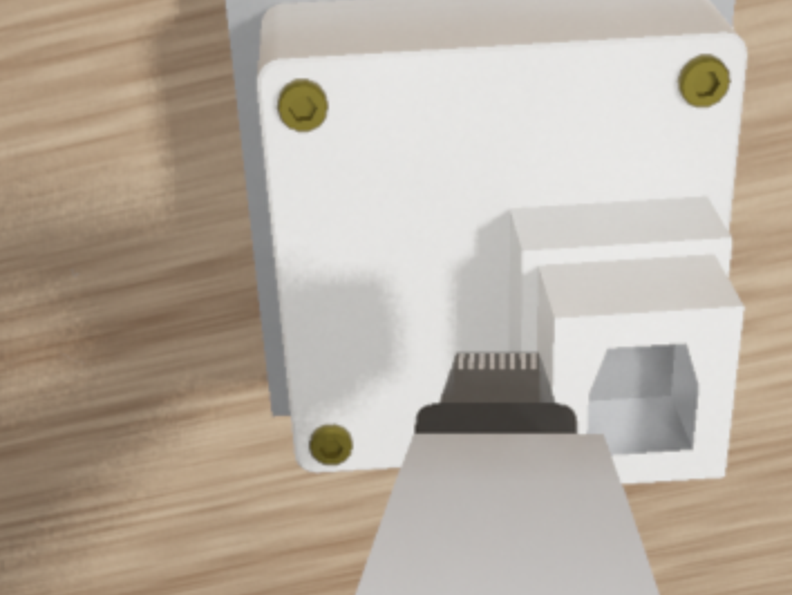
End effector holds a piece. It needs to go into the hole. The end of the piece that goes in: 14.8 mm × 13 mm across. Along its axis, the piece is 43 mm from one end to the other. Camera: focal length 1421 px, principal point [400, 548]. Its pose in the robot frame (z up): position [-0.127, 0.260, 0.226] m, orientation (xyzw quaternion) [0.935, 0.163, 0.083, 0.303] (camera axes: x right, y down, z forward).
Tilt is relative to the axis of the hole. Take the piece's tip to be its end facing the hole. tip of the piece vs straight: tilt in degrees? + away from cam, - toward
+3°

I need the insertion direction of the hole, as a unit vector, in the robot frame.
[0.00, 0.00, -1.00]

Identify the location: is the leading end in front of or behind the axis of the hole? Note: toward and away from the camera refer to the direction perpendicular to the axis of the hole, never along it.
In front

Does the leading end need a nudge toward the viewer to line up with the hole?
No

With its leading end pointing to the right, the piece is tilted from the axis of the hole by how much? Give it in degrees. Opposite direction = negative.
+6

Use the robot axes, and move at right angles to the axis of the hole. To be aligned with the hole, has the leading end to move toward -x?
No

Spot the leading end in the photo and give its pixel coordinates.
[497, 410]

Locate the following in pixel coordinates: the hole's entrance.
[643, 401]

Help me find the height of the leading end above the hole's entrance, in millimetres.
12.0 mm

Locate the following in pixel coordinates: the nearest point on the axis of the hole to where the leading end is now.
[663, 454]

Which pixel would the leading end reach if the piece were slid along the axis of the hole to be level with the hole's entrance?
[485, 358]
